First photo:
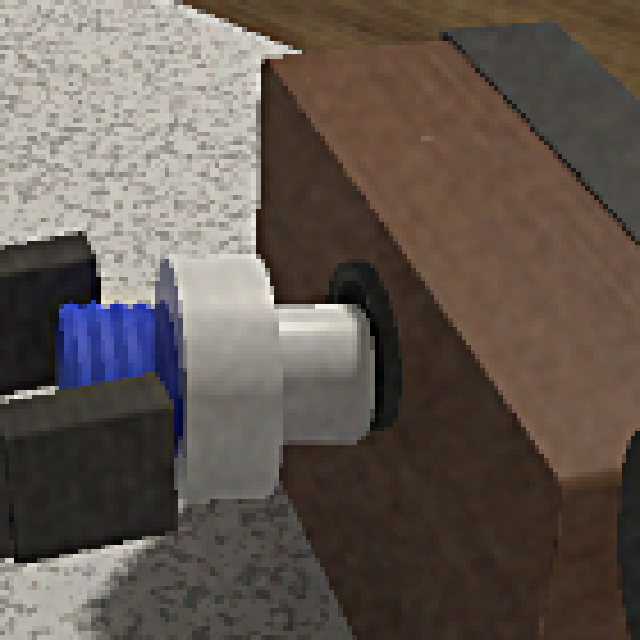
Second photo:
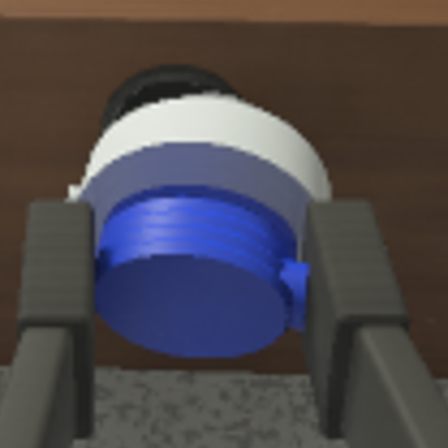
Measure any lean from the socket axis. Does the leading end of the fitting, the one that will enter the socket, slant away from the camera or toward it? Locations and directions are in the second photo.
away
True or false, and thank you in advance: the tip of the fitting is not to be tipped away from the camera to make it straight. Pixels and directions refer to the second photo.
True
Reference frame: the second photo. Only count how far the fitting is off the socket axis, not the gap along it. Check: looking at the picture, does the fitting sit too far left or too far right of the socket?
Too far right
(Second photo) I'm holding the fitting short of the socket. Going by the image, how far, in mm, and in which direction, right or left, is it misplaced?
6.9 mm, right
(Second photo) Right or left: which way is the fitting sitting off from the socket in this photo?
right
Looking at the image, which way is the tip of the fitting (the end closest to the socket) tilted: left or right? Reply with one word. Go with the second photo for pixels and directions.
right
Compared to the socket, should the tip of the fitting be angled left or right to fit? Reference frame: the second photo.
Left.
